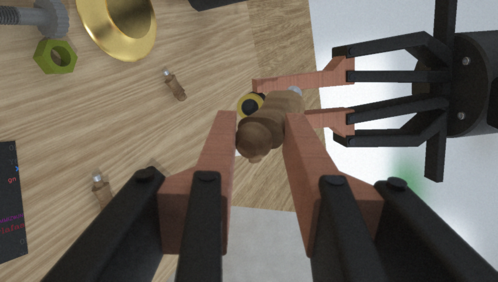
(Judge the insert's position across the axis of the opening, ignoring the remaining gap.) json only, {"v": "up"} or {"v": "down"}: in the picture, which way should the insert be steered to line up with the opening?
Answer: {"v": "down"}
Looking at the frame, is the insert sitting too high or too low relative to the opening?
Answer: Too high
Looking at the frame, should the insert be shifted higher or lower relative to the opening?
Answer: Lower
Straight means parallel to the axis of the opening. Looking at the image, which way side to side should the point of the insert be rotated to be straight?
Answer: Left
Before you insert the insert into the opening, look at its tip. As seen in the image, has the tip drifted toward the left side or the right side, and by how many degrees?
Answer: The right side, 16 degrees
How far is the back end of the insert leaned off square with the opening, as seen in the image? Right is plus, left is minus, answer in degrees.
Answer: -16°
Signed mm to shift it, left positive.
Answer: 26 mm
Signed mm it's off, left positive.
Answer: -26 mm
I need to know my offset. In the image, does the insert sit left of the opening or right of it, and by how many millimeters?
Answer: Right of it, 26 mm
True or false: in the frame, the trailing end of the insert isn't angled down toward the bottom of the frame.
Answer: False
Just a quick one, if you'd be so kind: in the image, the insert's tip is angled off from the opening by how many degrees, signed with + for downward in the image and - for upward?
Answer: -17°
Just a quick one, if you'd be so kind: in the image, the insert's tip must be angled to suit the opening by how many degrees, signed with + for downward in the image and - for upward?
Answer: +17°
